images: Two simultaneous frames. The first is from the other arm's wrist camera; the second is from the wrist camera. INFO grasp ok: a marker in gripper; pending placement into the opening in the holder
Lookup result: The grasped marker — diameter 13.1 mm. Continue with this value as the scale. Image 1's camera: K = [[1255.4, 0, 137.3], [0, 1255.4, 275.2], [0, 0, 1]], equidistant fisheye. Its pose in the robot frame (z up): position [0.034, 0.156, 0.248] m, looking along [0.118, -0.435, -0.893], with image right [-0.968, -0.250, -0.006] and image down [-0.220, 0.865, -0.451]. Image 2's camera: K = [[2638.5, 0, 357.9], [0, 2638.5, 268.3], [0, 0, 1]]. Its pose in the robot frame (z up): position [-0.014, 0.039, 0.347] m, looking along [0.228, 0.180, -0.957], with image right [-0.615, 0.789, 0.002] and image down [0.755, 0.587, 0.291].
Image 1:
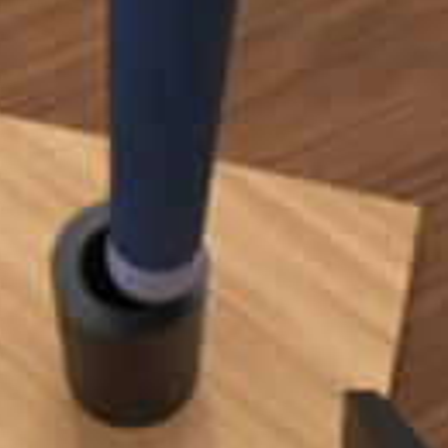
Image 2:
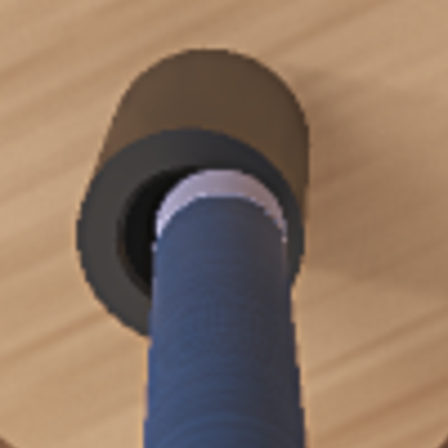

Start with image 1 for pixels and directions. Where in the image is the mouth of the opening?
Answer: (129, 264)
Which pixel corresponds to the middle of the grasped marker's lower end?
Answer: (154, 262)
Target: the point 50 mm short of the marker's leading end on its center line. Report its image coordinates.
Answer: (167, 71)
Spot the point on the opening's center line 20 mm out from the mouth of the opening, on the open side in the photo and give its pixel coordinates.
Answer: (127, 196)
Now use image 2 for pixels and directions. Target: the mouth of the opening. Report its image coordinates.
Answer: (190, 239)
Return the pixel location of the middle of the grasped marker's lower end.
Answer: (220, 228)
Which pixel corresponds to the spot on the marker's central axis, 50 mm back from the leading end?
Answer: (223, 391)
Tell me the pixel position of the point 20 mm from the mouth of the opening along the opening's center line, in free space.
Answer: (178, 296)
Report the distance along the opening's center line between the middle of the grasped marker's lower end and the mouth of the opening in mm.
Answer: 4.9 mm
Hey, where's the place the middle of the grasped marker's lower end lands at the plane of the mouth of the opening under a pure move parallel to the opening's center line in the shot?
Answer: (222, 215)
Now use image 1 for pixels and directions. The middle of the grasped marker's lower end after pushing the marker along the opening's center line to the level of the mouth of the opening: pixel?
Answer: (154, 277)
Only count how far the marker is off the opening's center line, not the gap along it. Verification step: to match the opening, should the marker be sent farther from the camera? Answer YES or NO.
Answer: YES
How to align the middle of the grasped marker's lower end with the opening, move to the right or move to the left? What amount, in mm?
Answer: Left, 3.7 mm
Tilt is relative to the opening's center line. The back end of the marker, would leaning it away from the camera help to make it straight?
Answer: Yes
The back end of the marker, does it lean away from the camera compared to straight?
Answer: No
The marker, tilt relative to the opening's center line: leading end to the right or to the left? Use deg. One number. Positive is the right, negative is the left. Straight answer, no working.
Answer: -1
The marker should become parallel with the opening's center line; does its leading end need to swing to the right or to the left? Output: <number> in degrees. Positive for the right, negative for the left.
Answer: +1
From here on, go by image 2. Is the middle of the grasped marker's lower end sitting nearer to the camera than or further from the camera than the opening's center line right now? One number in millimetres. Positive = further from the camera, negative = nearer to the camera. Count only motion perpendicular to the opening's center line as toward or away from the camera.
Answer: -3.1
